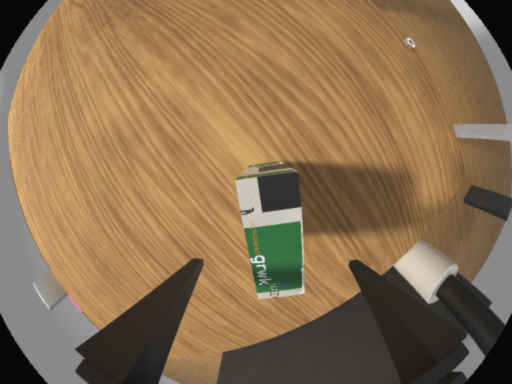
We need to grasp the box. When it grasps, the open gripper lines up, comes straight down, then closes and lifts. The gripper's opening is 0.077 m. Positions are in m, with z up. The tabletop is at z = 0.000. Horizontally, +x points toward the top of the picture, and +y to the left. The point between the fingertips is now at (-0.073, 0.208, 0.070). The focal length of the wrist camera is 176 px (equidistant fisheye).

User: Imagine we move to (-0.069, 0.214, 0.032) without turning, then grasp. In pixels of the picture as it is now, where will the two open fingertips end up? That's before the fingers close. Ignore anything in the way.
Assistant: (210, 225) and (319, 228)

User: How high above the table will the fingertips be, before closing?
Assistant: 0.032 m

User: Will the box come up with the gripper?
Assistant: Yes.
